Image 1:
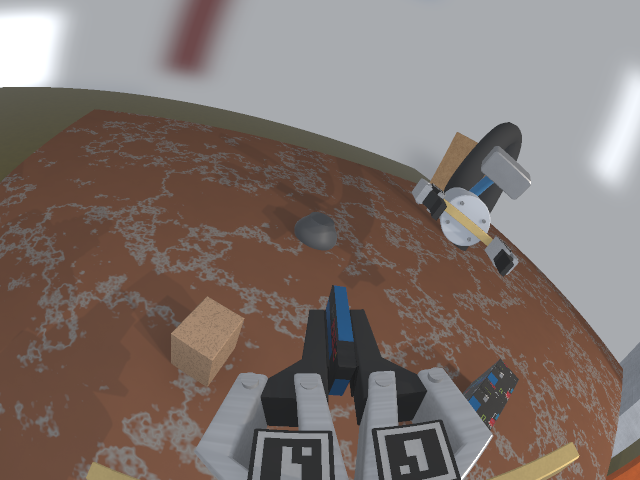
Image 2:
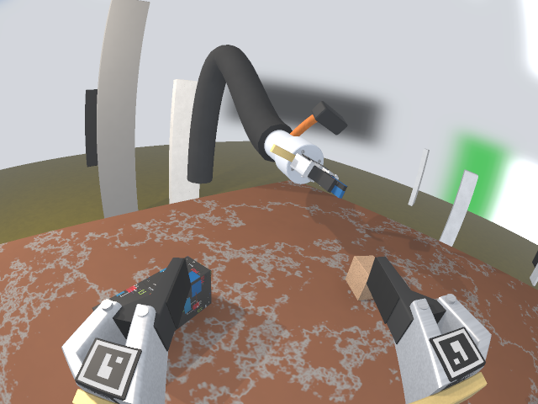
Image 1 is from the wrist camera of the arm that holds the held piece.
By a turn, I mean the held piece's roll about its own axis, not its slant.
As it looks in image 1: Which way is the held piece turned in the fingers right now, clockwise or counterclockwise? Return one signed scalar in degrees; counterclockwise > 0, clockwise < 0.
-10
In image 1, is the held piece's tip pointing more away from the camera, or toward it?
away
